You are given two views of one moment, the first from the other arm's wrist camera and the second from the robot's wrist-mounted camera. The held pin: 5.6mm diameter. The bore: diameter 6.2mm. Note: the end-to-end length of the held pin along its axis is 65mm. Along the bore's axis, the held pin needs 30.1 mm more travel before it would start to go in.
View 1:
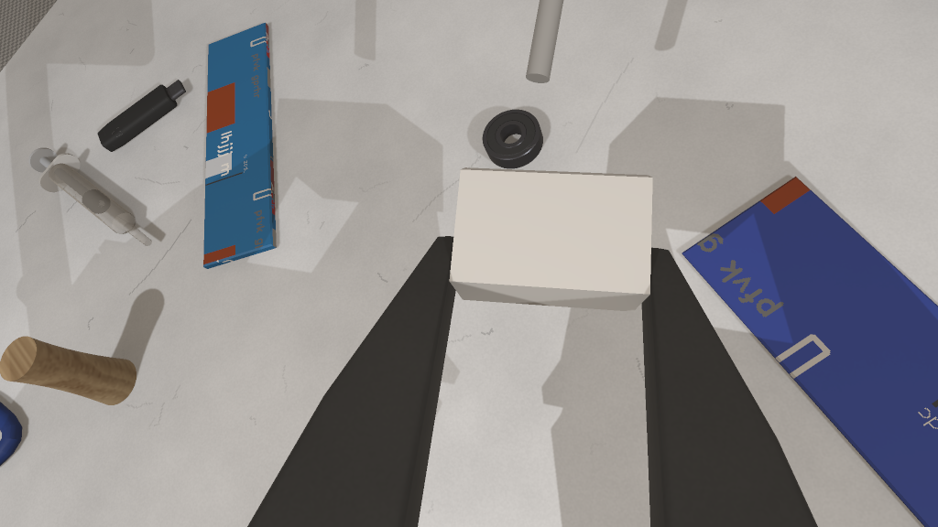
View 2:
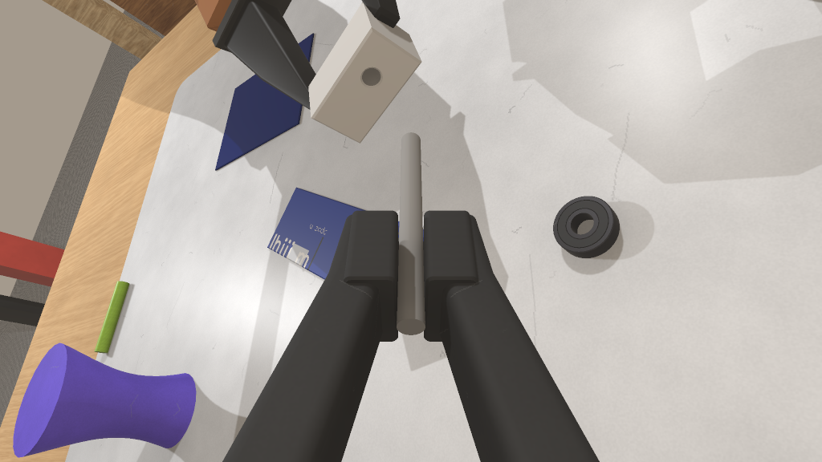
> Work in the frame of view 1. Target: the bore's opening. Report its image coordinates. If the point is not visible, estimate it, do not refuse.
(529, 185)
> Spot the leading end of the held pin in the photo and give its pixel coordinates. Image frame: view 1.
(537, 78)
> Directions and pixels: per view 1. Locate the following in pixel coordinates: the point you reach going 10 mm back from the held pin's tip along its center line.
(544, 37)
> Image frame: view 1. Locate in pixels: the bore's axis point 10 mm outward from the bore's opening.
(532, 141)
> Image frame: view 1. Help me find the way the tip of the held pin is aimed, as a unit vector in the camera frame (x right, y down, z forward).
[-0.18, 0.98, -0.06]
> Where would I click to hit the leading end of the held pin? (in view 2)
(410, 140)
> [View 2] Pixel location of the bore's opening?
(371, 77)
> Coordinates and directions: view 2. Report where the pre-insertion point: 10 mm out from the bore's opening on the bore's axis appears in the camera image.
(375, 92)
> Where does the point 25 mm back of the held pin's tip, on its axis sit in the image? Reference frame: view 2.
(410, 195)
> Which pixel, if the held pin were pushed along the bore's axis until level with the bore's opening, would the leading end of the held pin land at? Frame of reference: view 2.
(394, 91)
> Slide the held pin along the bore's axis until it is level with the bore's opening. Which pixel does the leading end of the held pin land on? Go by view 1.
(528, 199)
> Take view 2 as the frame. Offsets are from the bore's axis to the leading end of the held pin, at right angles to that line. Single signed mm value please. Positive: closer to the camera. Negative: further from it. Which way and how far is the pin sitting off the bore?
-7.0
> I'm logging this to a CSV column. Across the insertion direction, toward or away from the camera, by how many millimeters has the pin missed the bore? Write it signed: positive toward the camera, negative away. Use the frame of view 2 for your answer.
-7.0
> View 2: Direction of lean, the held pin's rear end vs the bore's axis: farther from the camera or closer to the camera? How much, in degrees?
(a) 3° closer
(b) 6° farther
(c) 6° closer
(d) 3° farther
a
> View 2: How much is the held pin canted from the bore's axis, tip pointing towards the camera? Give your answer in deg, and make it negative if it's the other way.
-3
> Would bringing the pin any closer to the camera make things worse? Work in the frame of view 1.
No
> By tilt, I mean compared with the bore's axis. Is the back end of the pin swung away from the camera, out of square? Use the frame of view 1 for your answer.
No
